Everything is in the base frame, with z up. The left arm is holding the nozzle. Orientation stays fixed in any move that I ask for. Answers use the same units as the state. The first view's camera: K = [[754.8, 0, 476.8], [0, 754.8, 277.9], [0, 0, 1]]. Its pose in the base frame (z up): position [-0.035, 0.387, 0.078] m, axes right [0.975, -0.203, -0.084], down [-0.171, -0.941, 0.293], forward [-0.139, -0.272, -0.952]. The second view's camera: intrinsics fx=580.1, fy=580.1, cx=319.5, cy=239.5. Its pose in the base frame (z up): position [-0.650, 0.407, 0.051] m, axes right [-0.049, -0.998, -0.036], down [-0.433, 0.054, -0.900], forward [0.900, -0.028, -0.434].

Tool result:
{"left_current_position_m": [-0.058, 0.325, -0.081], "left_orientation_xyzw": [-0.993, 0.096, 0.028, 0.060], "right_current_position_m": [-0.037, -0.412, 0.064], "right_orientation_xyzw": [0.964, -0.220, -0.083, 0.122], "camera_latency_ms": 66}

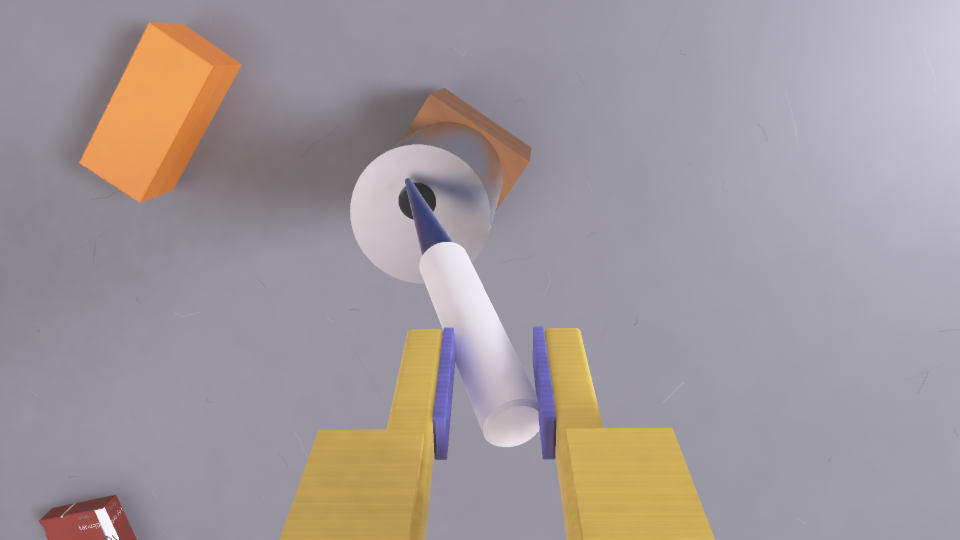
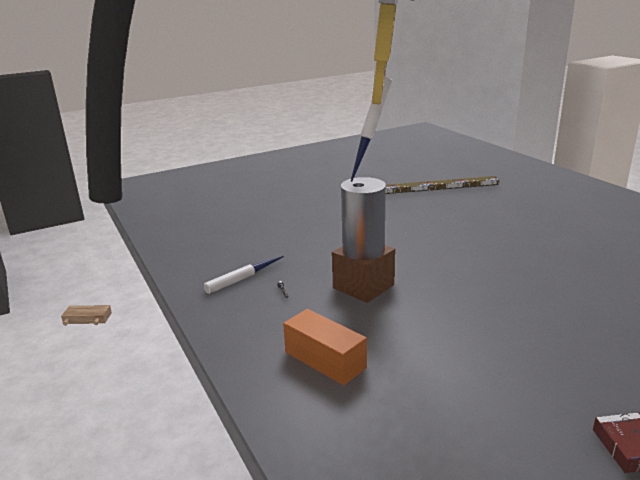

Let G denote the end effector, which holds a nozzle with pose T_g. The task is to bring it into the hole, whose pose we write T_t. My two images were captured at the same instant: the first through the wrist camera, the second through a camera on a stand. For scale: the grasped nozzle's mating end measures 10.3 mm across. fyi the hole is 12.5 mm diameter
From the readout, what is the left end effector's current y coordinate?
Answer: 0.325 m

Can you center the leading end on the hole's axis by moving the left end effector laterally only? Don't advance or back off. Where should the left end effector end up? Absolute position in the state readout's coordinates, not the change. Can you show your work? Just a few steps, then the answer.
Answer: Now at [-0.058, 0.325, -0.081]
Move by [0.001, -0.008, 0.000]
x: -0.058 + 0.001 = -0.057
y: 0.325 - 0.008 = 0.317
z: -0.081 + 0.000 = -0.081
=> [-0.057, 0.317, -0.081]

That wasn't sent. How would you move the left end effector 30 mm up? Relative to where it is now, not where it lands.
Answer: [0.000, 0.000, 0.030]
